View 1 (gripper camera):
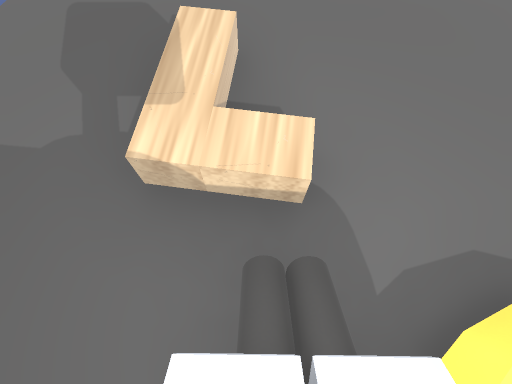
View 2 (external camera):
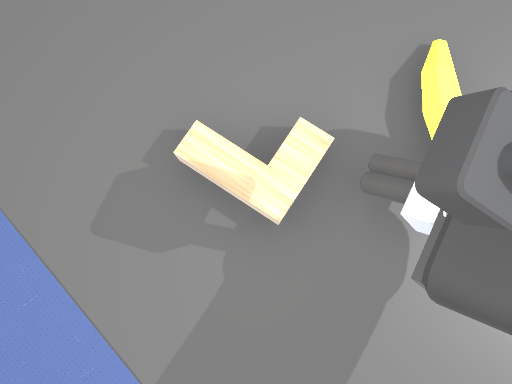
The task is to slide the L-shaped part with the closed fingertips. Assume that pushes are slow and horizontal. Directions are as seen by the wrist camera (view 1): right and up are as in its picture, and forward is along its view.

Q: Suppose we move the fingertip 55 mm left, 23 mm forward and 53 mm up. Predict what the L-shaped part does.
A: It slides, and turns clockwise by about 20° (seen from above).
